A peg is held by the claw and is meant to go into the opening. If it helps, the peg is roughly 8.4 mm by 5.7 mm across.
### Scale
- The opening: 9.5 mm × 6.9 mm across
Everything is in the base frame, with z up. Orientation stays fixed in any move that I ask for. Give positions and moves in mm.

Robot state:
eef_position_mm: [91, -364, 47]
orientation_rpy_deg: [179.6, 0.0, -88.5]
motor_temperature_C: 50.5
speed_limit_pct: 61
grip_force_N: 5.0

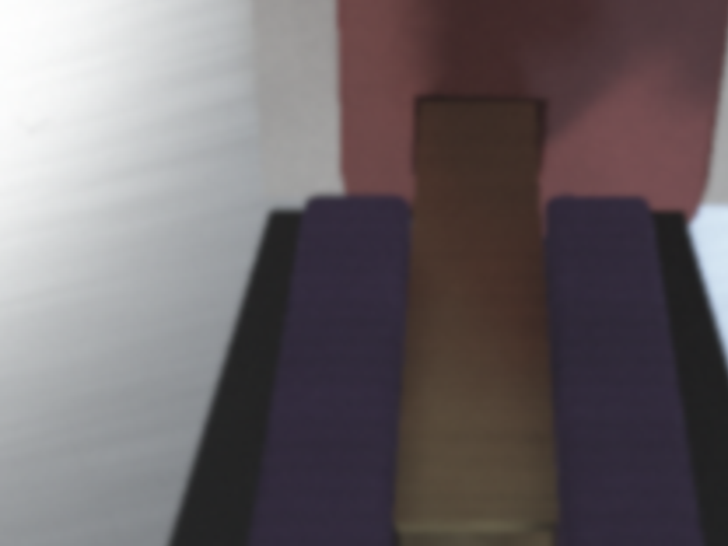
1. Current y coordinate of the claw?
-364 mm

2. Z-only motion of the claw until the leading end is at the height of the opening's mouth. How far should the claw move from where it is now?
[0, 0, 0]
